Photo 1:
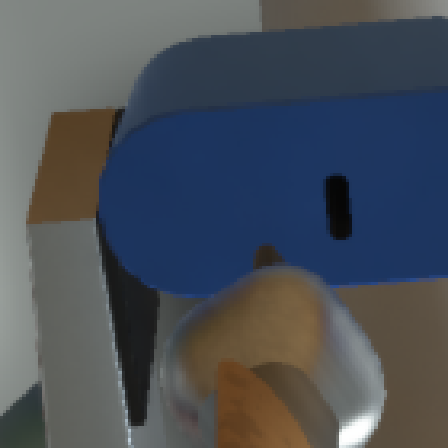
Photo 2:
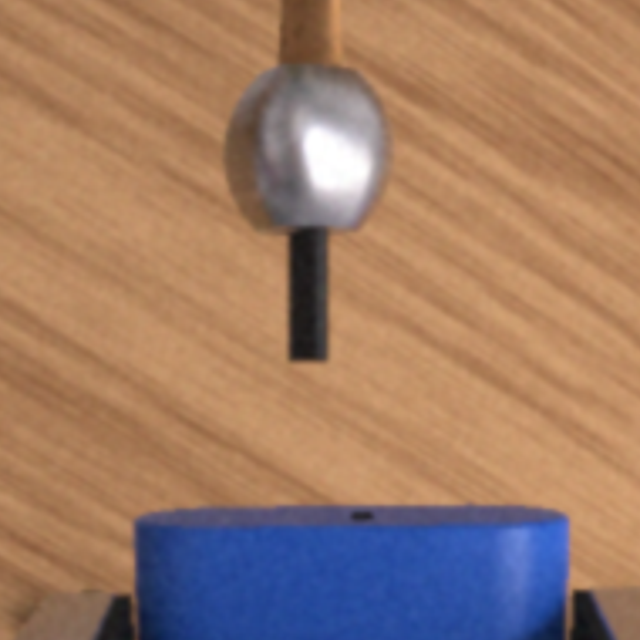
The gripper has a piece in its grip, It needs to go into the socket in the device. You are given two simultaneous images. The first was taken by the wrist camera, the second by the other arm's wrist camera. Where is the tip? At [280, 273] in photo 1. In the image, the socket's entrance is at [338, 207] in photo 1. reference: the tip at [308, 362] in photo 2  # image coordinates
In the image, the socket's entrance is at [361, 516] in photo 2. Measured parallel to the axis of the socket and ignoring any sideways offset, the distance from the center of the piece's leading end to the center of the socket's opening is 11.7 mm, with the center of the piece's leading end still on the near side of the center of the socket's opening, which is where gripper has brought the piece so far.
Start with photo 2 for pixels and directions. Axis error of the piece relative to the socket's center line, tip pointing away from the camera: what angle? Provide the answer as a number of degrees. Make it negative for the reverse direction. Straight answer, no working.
0

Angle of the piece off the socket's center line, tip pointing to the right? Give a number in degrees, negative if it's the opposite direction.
0

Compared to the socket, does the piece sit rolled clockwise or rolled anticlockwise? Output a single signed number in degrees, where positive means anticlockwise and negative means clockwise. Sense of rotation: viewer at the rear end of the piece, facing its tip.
28

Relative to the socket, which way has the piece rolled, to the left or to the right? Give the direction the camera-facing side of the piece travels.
right

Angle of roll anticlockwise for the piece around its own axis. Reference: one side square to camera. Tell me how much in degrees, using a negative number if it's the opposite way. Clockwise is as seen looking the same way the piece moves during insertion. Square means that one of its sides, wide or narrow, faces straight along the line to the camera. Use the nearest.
26
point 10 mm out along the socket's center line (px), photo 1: [338, 258]
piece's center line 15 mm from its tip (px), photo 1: [273, 371]
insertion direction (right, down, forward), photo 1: [0.02, -0.23, 0.97]
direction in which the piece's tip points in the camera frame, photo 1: [0.02, -0.23, 0.97]
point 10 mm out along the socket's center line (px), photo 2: [360, 384]
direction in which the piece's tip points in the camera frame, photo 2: [0.00, 0.99, 0.13]
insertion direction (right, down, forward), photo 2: [0.00, 0.99, 0.13]
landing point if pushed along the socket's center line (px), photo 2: [309, 516]
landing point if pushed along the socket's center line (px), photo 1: [284, 212]

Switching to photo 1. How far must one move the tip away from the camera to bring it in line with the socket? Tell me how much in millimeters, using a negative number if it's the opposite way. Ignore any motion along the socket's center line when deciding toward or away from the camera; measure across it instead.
-0.5

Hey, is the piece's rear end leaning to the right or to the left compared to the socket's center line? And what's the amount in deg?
0°
